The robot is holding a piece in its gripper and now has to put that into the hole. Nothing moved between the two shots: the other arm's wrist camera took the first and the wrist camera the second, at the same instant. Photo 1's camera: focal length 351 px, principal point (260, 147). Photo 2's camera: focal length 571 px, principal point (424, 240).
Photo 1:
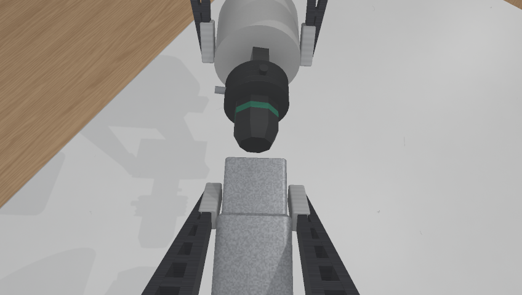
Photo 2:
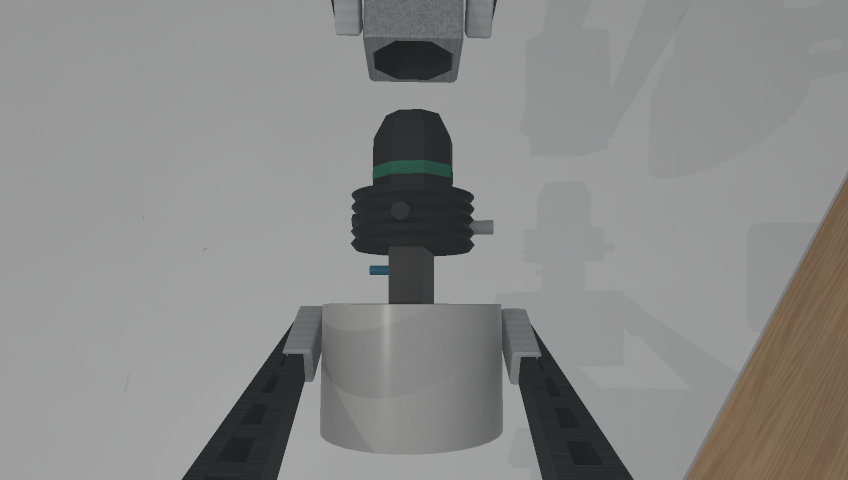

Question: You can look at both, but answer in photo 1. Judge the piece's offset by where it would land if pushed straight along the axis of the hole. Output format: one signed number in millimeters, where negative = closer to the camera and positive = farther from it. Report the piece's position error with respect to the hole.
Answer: 4.4
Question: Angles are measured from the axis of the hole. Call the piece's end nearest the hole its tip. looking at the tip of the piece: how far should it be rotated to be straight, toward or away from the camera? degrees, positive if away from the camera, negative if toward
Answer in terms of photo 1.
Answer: +4°
